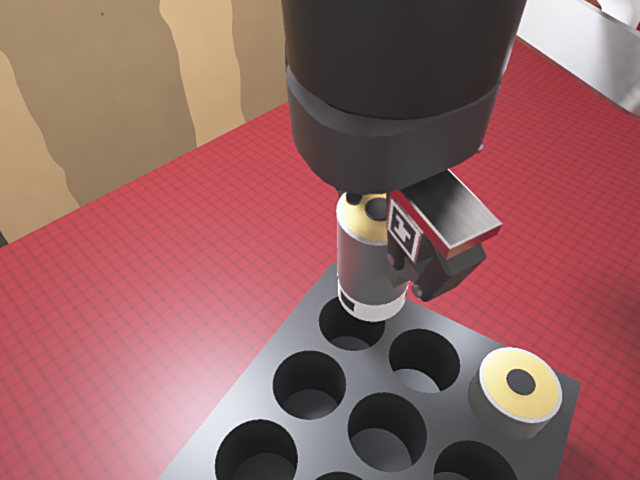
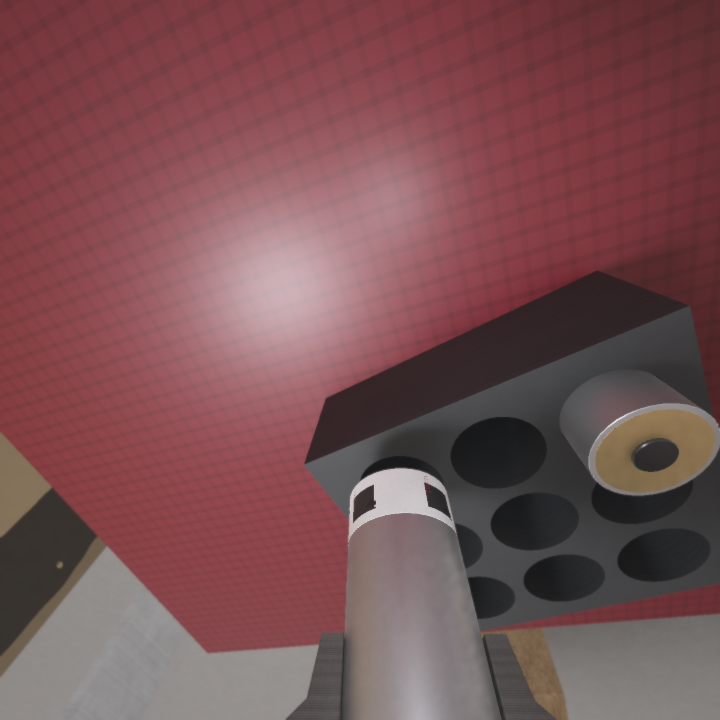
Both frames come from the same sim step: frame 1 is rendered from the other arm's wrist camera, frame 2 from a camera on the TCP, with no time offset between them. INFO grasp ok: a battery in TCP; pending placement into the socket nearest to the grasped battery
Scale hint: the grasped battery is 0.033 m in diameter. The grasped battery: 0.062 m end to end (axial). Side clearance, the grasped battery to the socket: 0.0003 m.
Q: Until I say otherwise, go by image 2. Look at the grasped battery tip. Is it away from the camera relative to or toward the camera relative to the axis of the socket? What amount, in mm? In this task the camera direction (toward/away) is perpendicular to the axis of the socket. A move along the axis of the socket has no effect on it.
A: Toward, 11.3 mm
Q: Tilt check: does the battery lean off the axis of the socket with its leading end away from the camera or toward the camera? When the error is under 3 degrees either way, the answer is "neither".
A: Toward
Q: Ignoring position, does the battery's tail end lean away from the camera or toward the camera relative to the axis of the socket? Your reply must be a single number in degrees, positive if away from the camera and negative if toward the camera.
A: 6
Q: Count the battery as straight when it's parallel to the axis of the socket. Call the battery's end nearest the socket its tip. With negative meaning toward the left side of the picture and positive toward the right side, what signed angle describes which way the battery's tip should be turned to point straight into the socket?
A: +4°
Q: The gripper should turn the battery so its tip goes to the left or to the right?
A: So the tip goes to the right.
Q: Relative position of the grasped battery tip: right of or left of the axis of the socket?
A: Left
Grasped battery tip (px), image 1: (371, 291)
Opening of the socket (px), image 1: (351, 321)
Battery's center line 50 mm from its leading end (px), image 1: (378, 227)
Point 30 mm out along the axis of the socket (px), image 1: (355, 284)
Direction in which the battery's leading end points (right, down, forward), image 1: [0.04, 0.60, 0.80]
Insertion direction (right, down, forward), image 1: [-0.01, 0.68, 0.73]
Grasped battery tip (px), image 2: (398, 500)
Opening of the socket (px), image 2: (401, 488)
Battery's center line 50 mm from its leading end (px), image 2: (418, 702)
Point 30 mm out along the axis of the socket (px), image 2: (403, 561)
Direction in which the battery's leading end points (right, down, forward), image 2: [0.01, -0.52, 0.85]
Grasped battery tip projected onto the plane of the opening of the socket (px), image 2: (397, 466)
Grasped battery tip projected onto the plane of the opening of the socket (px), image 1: (369, 309)
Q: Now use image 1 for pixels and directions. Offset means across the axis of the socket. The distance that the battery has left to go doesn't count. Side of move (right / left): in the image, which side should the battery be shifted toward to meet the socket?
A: Left
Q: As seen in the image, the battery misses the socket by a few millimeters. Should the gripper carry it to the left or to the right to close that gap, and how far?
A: To the left, 7.8 mm
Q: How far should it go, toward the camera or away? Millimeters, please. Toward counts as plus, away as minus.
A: +8.2 mm
